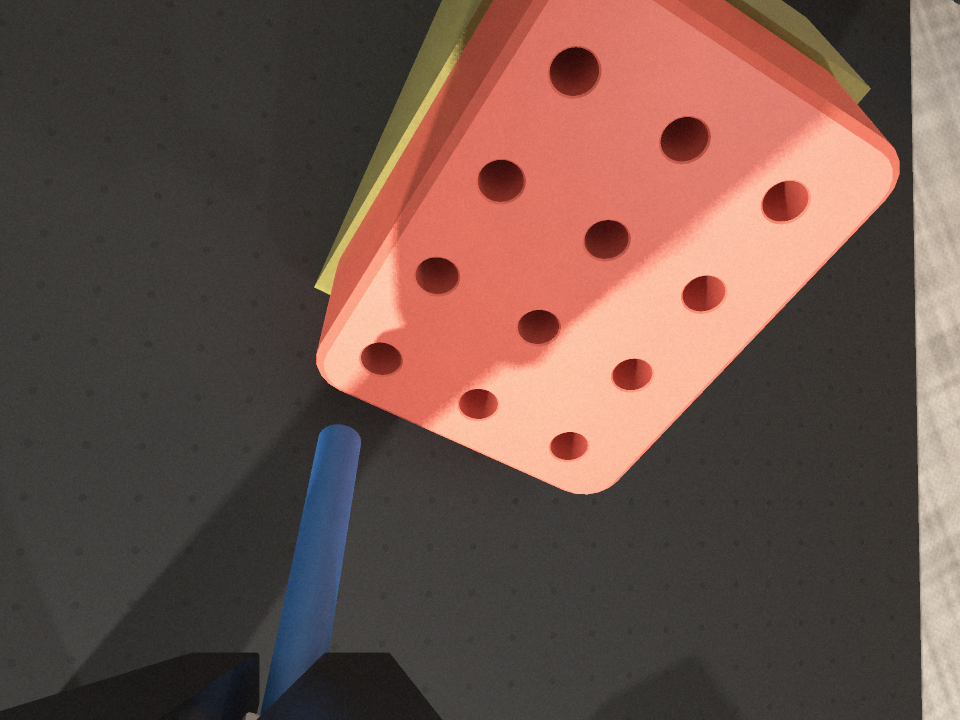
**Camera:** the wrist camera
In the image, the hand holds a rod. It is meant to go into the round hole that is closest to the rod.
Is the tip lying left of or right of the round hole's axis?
Left

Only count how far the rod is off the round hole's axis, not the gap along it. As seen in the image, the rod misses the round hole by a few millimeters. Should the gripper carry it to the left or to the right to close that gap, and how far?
To the right, 4.8 mm

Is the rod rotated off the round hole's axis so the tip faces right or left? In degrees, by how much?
0°
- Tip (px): [339, 440]
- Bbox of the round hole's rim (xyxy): [360, 343, 401, 375]
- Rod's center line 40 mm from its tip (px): [302, 647]
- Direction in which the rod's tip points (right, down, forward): [0.00, -0.60, 0.80]
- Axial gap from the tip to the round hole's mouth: 23.1 mm
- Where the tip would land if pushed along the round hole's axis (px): [354, 355]
